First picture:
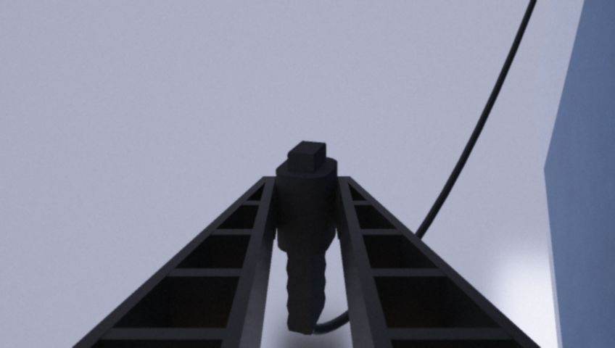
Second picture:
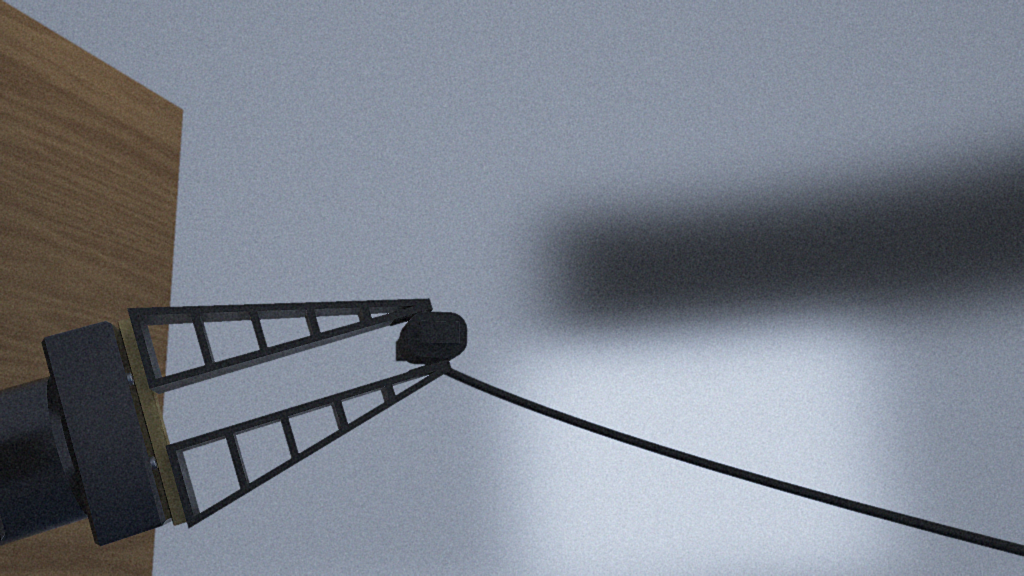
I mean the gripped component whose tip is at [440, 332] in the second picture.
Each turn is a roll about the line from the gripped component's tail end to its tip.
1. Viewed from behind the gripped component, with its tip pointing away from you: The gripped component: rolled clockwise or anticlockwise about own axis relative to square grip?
Anticlockwise
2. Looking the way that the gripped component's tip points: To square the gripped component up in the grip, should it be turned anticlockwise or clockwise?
Clockwise
